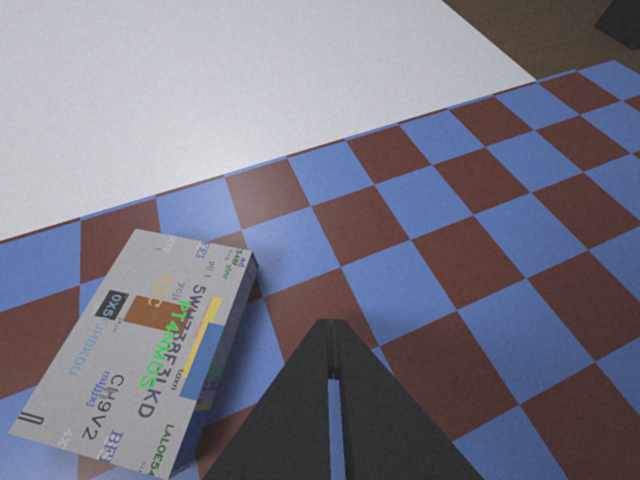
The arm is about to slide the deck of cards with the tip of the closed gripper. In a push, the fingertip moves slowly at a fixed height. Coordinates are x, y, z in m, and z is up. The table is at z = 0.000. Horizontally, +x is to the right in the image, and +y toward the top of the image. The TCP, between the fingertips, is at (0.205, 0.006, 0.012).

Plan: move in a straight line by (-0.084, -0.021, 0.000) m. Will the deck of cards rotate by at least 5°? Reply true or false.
true

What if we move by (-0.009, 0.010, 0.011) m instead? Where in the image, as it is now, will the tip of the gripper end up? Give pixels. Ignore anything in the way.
(309, 291)

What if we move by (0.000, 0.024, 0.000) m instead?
(329, 271)
